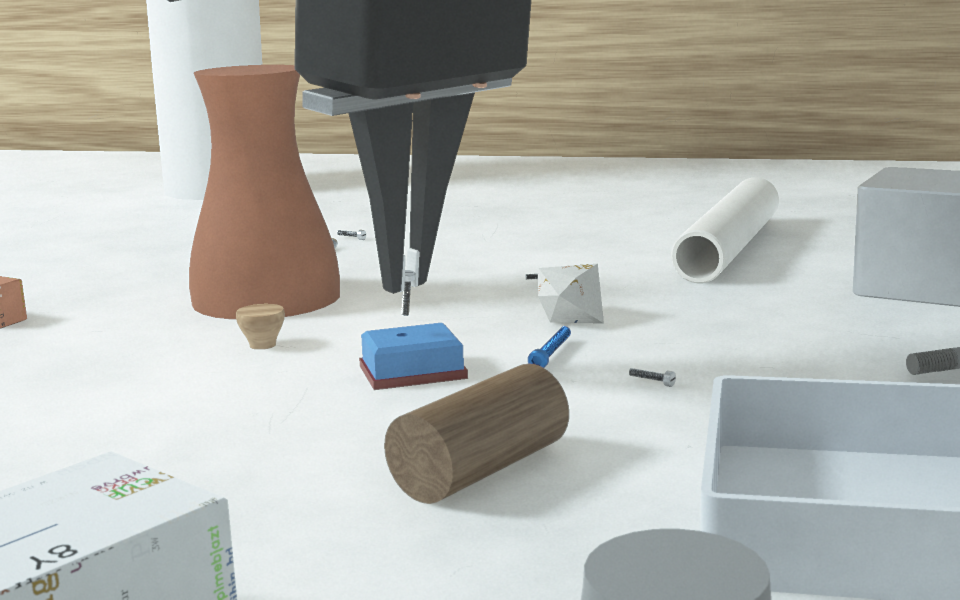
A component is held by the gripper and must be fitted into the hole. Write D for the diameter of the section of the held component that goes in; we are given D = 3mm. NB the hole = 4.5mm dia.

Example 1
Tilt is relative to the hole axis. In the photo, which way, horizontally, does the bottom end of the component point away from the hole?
Left
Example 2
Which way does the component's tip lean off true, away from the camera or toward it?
Away
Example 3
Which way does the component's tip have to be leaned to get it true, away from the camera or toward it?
Toward
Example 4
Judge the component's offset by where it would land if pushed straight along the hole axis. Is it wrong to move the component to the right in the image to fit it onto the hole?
Yes
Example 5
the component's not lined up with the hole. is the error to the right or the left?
to the right
